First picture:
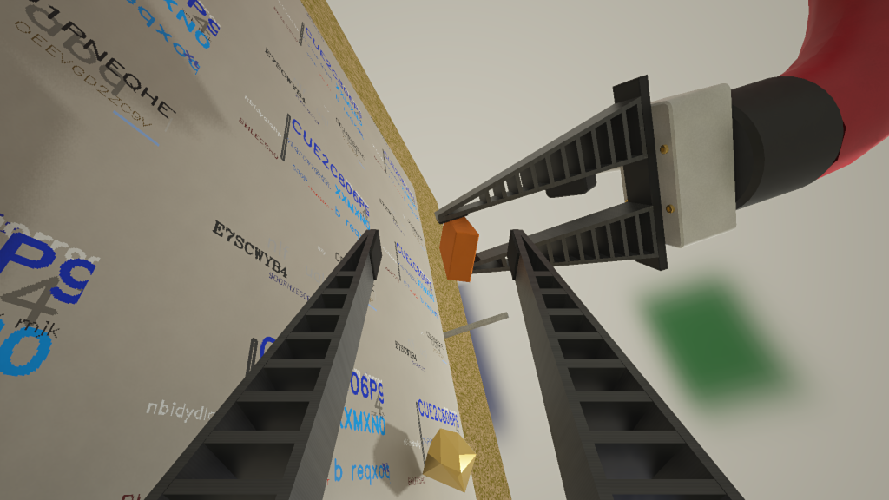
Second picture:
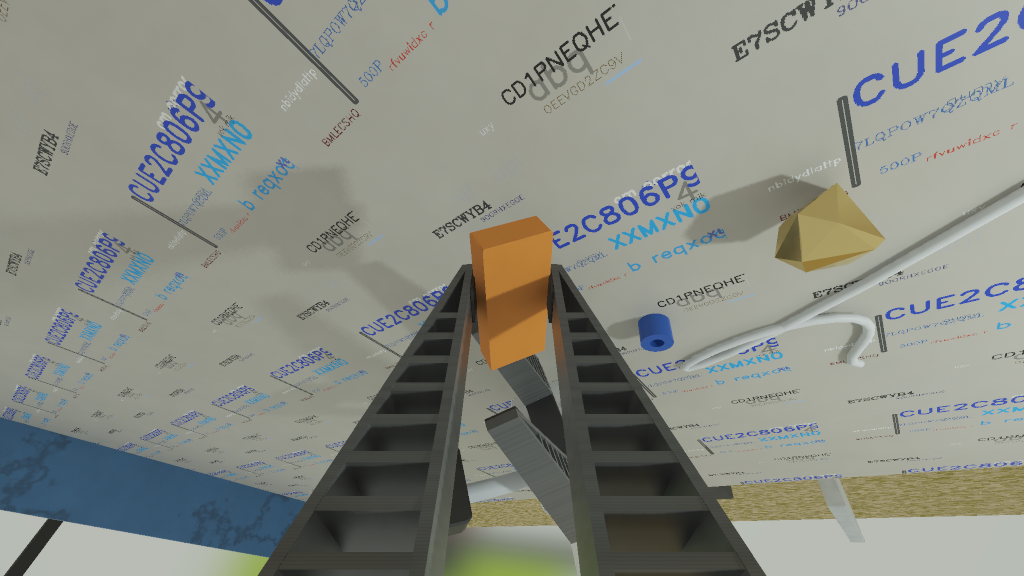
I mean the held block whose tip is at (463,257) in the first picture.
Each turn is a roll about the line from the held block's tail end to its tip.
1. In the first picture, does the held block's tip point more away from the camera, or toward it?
Toward
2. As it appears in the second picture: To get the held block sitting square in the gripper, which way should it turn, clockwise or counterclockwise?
Clockwise
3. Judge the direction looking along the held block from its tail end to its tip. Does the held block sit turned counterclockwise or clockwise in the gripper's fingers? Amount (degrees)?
Counterclockwise, 25.5°
